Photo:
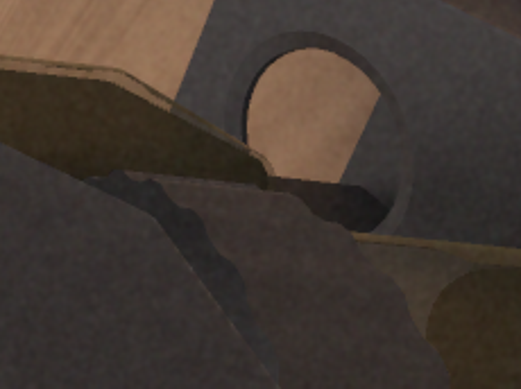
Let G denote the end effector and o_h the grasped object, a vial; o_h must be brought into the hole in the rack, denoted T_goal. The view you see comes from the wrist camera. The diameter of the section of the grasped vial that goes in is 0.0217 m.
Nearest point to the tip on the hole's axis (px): (251, 132)
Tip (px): (258, 176)
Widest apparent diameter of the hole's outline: 200 px
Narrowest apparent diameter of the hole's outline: 152 px
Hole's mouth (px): (306, 139)
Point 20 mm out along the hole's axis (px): (167, 121)
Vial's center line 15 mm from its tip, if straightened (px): (149, 164)
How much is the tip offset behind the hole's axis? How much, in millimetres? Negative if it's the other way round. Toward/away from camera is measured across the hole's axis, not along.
-1
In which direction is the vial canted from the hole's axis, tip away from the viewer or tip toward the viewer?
Toward
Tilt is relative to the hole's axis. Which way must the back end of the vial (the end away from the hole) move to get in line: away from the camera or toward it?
Toward it
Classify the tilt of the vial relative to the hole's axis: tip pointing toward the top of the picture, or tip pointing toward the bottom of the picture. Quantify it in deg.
1.3° up
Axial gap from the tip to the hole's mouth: 8 mm
